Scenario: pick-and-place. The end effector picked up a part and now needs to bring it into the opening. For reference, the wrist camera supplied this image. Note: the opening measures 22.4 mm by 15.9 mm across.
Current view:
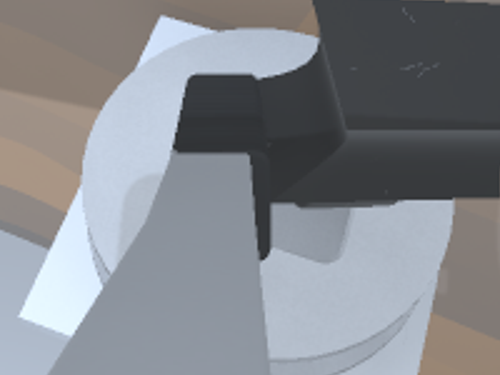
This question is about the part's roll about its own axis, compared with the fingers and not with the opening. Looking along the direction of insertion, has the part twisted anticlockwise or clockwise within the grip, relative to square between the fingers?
anticlockwise

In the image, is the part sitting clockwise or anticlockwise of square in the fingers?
anticlockwise

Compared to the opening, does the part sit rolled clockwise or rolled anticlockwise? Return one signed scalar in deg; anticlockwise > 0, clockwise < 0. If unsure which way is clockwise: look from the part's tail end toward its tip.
30

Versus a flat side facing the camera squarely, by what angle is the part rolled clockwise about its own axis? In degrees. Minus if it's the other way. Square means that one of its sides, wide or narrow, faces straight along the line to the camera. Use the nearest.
34

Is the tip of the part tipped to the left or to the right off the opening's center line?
Left

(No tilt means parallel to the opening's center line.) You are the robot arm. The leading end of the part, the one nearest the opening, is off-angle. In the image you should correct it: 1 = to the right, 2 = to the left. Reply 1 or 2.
1

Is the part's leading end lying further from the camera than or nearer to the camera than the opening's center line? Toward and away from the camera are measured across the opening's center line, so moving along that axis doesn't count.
Nearer

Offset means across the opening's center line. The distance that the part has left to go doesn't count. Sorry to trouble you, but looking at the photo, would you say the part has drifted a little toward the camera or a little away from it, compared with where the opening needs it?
toward
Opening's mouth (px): [290, 210]
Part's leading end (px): [328, 179]
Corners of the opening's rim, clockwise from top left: [248, 159], [355, 193], [336, 264], [223, 226]
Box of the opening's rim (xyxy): [223, 159, 355, 264]
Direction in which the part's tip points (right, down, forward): [-0.29, 0.50, 0.81]
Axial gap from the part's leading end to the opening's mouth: 26.6 mm
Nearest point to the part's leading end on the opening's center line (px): [306, 141]
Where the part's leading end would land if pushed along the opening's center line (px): [309, 244]
